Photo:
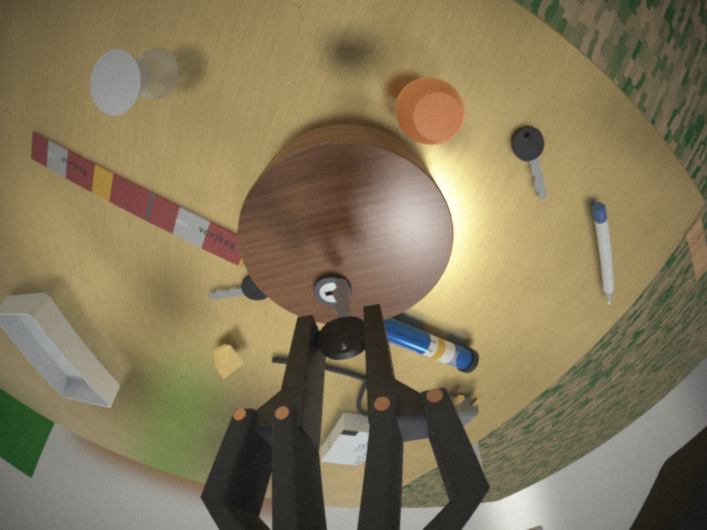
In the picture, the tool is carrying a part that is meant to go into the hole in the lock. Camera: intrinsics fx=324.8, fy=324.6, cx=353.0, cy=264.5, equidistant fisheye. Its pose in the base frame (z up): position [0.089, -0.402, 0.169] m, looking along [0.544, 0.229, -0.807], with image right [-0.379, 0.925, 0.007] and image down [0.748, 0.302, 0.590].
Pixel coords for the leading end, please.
[339, 280]
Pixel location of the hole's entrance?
[332, 292]
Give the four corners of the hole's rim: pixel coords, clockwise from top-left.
[324, 292], [338, 289], [340, 293], [326, 296]
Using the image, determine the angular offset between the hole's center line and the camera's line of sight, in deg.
41°
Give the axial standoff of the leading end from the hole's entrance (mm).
4 mm
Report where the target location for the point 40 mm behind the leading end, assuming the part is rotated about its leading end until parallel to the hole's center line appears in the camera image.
[337, 342]
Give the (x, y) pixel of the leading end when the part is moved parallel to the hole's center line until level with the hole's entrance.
[340, 276]
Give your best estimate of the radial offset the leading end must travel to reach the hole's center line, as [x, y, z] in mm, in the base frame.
[12.0, 0.2, 0.0]
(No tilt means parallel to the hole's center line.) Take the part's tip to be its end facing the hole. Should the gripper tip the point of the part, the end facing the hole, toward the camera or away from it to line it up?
Toward the camera
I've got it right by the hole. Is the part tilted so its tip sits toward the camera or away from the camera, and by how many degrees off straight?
Tip away from the camera, 4°
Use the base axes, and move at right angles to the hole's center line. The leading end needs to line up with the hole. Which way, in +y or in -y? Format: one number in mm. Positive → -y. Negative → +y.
0
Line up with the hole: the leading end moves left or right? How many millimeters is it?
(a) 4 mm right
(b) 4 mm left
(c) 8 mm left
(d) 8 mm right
b
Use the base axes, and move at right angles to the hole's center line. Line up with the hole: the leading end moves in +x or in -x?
+x
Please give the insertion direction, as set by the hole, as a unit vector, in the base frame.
[0.00, 0.00, -1.00]
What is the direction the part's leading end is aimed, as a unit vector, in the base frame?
[0.08, -0.04, -1.00]
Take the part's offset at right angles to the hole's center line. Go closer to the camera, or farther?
Farther.
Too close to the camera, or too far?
Too close.
